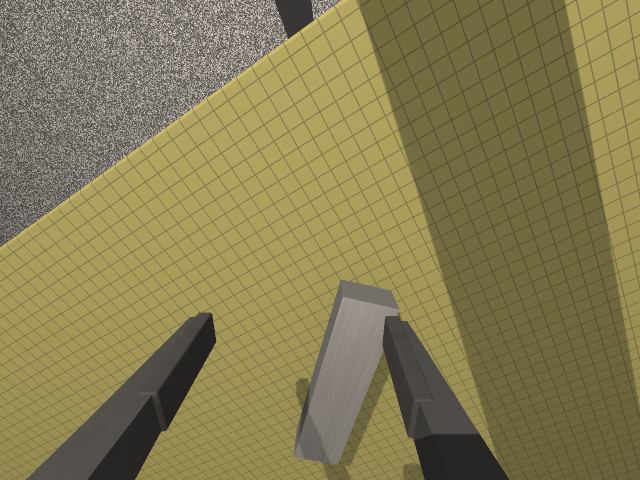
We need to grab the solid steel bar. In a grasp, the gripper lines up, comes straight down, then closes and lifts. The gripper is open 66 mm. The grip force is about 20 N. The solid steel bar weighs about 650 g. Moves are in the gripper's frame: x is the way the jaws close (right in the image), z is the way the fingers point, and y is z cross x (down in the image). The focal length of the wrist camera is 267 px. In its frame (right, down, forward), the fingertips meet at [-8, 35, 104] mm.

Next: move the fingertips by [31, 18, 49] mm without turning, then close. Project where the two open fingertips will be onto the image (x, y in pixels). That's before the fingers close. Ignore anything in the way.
[304, 300] and [418, 302]

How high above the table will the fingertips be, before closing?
9 mm

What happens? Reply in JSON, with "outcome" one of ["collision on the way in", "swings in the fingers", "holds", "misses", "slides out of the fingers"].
{"outcome": "swings in the fingers"}
